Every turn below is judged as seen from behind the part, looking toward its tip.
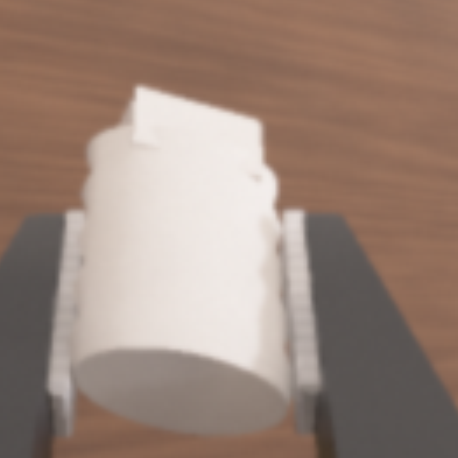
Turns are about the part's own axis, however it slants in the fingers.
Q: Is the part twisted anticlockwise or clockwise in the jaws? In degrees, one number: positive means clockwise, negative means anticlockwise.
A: 20
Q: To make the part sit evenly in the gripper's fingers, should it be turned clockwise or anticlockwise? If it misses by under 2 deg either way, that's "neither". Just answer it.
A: Anticlockwise
